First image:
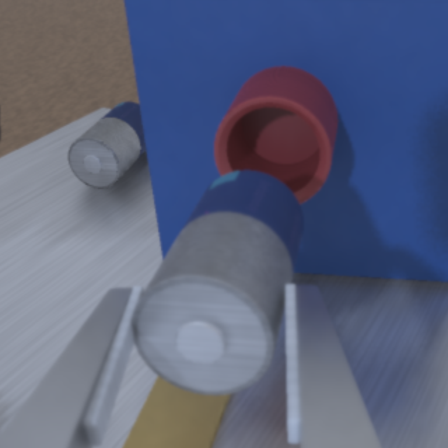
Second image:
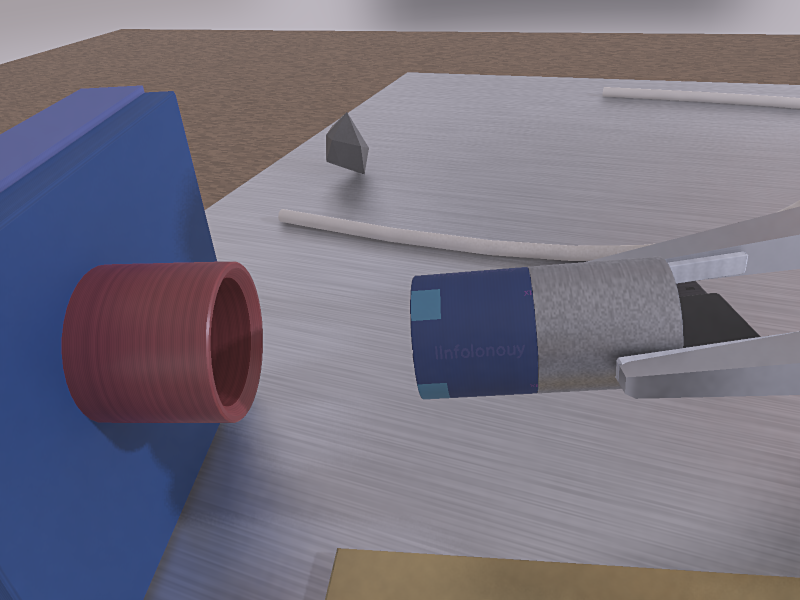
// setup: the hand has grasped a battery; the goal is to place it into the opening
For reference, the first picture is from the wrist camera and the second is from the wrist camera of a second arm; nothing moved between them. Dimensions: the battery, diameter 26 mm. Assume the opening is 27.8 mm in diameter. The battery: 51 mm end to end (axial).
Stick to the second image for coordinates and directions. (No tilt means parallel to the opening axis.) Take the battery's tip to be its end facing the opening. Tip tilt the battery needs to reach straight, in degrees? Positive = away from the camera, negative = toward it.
-2°
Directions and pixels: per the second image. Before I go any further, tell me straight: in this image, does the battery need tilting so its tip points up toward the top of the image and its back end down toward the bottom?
Yes
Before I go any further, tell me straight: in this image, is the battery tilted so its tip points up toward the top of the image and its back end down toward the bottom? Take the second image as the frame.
No
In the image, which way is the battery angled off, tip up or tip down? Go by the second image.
Tip down
